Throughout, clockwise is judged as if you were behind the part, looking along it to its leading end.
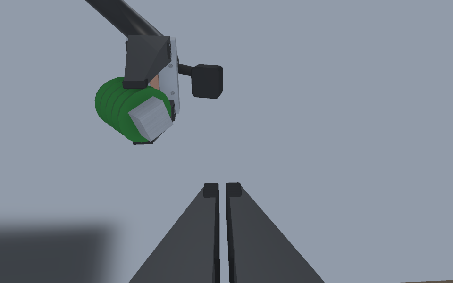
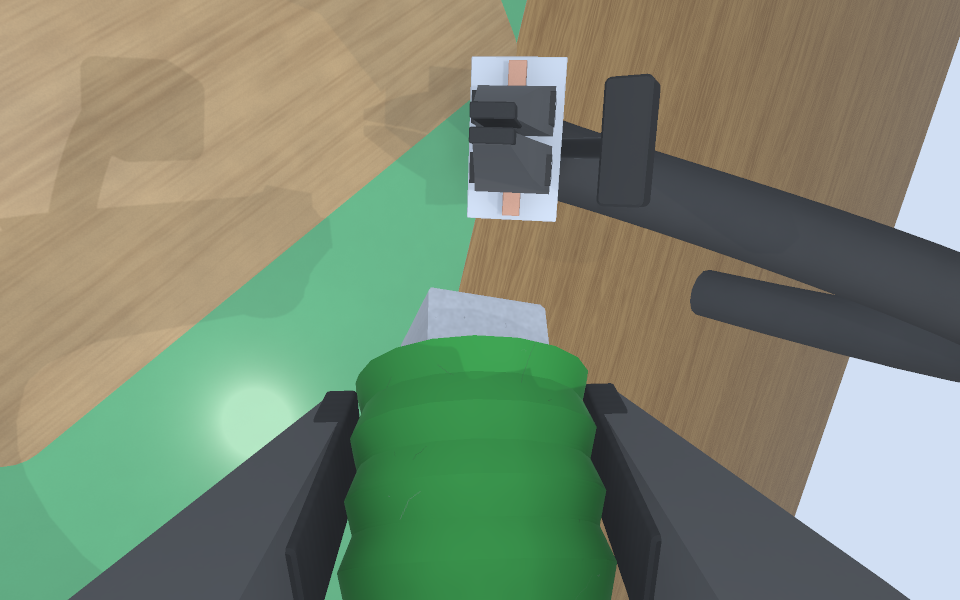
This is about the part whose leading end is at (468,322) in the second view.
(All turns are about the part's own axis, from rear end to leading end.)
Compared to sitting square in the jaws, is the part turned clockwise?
Yes

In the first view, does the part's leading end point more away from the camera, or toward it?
Toward

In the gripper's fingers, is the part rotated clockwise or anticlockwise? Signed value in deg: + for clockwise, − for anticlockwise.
19
